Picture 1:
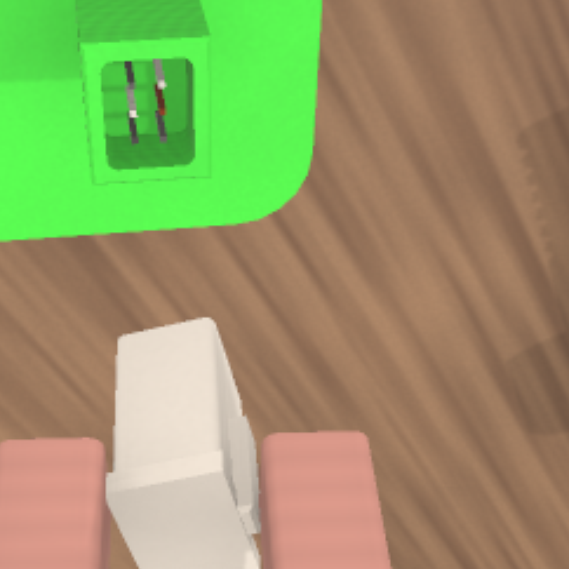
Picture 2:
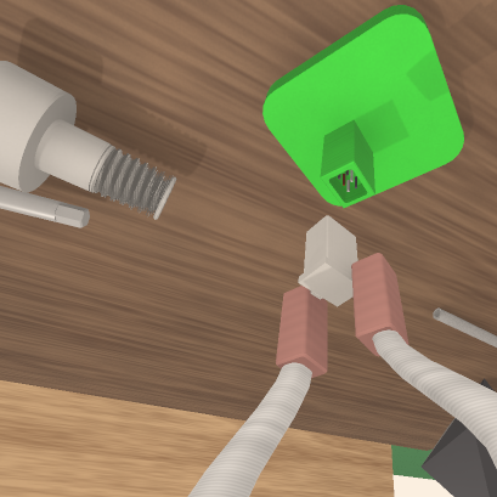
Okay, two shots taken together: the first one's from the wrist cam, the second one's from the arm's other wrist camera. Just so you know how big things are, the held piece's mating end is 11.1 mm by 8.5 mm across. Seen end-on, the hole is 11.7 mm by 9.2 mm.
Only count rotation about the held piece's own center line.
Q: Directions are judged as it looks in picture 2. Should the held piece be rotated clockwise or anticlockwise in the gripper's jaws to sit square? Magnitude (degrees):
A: clockwise, 14°
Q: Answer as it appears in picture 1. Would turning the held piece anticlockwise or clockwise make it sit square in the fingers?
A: clockwise
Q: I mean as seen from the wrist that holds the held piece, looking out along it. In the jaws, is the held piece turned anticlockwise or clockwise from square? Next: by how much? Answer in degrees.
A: anticlockwise, 14°
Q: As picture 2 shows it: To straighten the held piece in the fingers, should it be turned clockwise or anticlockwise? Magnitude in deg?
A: clockwise, 14°
